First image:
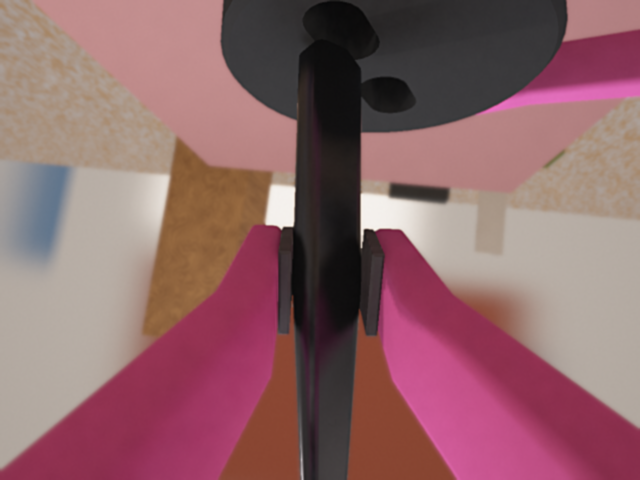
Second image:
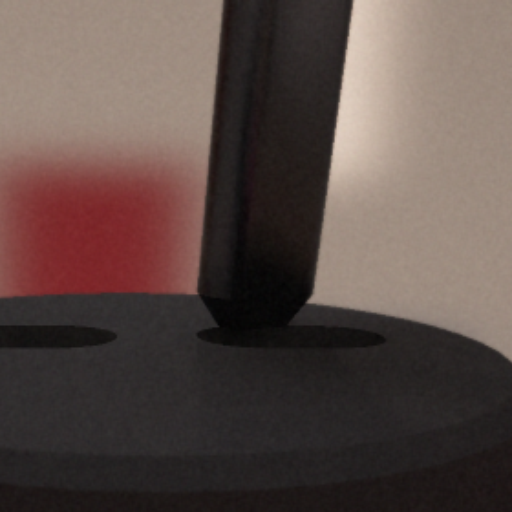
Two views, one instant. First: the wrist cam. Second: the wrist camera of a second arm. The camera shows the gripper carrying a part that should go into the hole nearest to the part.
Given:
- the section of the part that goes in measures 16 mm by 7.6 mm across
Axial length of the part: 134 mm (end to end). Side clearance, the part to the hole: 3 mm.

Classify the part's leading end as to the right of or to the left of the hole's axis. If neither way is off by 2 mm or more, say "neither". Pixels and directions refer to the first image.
left

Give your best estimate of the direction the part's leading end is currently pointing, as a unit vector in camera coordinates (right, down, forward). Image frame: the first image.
[0.02, -0.97, 0.23]

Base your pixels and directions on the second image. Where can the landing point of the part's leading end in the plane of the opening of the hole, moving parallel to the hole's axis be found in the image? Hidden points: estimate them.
[252, 328]

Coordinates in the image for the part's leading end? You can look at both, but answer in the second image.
[252, 324]

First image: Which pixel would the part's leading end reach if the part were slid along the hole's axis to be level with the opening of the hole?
[330, 47]

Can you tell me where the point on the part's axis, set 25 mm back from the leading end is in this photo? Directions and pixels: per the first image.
[329, 148]

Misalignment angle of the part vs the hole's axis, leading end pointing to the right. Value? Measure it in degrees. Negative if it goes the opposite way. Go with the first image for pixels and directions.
-0.4

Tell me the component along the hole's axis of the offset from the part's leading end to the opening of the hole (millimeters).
1

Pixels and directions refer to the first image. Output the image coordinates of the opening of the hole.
[342, 33]

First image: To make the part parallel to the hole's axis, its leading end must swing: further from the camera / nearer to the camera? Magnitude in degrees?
3.2° nearer

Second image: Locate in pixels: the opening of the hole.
[290, 336]

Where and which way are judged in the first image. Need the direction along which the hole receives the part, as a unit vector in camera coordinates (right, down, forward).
[0.02, -0.98, 0.18]

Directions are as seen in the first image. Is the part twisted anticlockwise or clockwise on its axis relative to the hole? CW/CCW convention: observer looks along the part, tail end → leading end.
anticlockwise

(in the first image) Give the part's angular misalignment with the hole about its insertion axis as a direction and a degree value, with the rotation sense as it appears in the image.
anticlockwise 29.6 deg

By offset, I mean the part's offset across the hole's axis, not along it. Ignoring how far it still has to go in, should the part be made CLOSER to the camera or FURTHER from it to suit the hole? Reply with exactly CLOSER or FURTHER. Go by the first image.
CLOSER

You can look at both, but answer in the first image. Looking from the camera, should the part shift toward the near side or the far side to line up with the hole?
Near side

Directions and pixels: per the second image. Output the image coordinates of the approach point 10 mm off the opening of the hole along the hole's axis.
[296, 249]

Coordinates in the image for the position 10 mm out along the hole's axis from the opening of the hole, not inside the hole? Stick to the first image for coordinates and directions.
[341, 74]

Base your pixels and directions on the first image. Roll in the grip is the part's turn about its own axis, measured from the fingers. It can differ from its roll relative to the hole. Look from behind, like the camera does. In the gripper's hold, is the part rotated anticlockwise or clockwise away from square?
It's rotated clockwise by 31.1 degrees.

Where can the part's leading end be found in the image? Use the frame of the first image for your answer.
[330, 49]

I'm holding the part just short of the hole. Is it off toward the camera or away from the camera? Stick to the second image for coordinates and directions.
It's off away from the camera.

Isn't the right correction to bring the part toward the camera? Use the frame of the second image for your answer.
Yes
